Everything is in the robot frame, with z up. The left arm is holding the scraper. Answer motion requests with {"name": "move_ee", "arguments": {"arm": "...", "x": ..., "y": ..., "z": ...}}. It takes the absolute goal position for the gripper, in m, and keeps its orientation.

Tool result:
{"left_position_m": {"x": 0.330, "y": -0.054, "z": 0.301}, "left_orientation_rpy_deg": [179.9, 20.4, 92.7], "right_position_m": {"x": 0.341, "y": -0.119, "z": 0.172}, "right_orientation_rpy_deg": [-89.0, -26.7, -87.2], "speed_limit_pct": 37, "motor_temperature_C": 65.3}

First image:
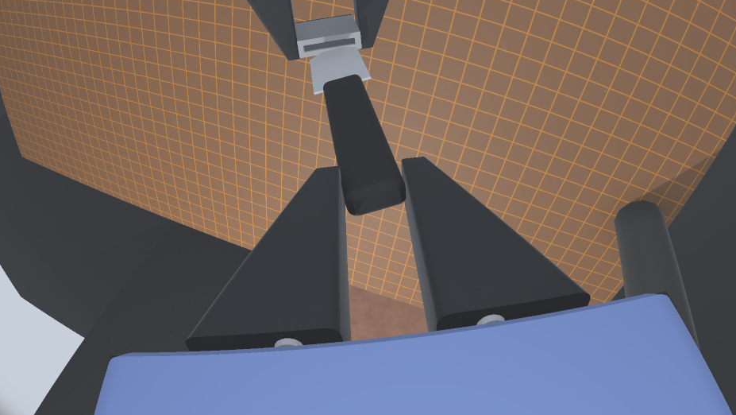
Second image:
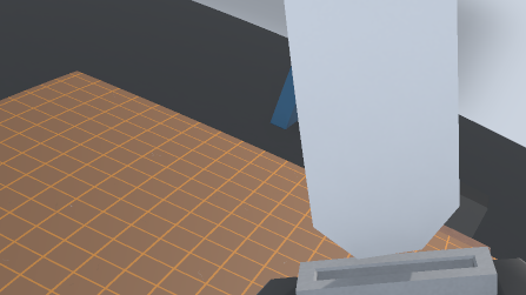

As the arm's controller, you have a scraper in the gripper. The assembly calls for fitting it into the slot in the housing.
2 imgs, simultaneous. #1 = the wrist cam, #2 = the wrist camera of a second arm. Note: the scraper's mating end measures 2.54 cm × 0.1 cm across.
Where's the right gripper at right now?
{"x": 0.341, "y": -0.119, "z": 0.172}
